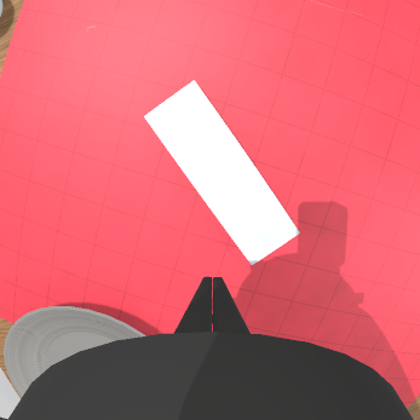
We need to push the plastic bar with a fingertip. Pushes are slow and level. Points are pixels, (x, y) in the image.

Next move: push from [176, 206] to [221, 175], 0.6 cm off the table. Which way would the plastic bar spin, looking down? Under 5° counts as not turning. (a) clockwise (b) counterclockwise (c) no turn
c
